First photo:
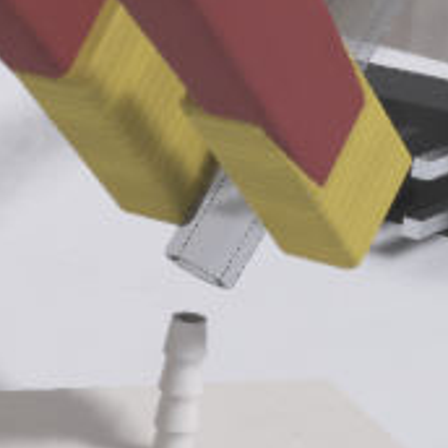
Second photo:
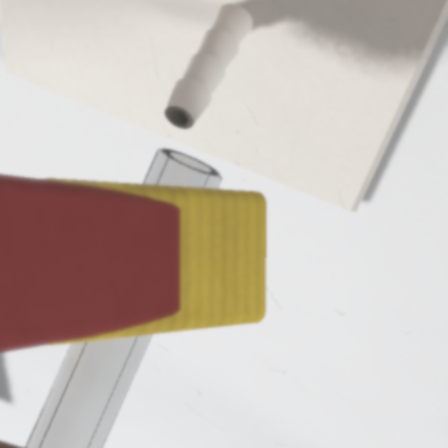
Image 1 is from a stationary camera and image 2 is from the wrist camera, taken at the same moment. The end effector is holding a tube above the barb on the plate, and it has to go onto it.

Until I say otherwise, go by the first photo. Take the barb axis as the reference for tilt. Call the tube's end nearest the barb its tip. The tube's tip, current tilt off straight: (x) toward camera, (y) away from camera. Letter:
x

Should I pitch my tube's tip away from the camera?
Yes.

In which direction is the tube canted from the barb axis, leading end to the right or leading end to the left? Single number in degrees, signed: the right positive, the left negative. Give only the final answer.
-23

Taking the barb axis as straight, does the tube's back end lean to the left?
no

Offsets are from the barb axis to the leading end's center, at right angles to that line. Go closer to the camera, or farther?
Closer.

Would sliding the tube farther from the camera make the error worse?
Yes
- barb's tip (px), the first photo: [189, 317]
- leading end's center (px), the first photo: [196, 271]
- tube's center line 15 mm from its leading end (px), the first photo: [275, 140]
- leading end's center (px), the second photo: [190, 162]
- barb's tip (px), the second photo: [179, 117]
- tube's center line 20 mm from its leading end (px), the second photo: [115, 331]
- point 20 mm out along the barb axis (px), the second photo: [98, 260]
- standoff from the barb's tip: 3.8 mm
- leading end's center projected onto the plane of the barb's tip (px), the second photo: [204, 137]
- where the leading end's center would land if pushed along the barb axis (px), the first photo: [192, 306]
